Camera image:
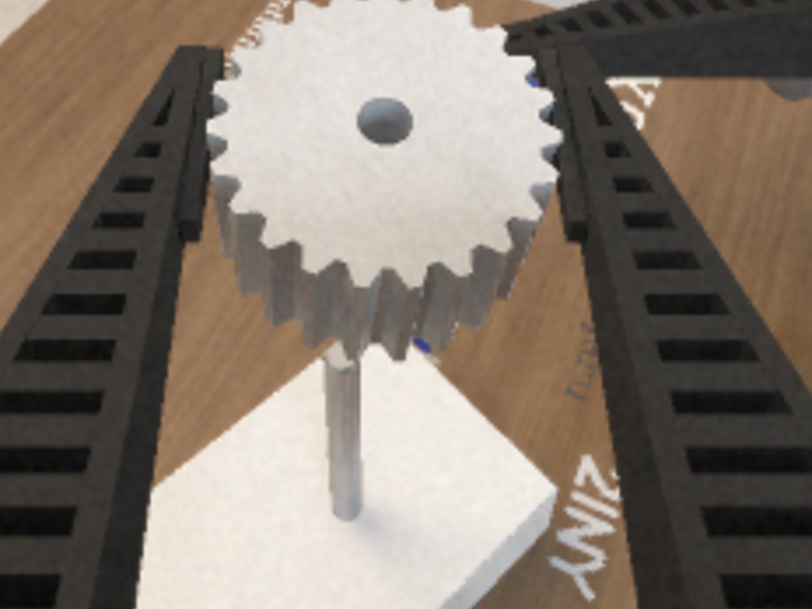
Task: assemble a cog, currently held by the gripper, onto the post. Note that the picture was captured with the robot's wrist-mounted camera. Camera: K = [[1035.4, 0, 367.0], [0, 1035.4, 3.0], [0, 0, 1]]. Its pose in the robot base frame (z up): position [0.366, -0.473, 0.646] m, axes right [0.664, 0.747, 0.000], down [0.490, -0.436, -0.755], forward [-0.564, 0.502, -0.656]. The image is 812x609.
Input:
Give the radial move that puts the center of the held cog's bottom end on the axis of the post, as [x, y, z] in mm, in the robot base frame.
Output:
[-7.7, -0.4, 0.0]
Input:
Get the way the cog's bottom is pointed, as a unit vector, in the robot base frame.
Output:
[-0.16, 0.07, -0.98]
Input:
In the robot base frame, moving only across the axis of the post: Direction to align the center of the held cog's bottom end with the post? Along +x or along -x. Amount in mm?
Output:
7.7 mm -x
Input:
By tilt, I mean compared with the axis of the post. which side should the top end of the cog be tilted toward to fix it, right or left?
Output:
left
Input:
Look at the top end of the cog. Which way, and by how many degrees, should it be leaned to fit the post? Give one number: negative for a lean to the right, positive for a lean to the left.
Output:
+3°
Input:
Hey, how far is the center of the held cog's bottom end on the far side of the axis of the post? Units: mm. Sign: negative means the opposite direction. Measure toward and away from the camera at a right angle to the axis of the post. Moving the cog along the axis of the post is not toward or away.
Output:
-5.6
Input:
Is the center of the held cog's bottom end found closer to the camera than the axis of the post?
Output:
Yes
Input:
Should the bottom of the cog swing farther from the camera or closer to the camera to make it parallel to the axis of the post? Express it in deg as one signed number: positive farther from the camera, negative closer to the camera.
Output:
-10
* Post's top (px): (341, 355)
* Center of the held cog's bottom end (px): (374, 208)
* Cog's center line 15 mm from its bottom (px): (381, 152)
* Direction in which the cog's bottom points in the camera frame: [-0.06, 0.63, 0.77]
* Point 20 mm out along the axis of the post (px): (339, 289)
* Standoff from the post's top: 48.0 mm
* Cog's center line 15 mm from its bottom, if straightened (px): (374, 136)
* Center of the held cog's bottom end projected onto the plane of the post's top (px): (372, 384)
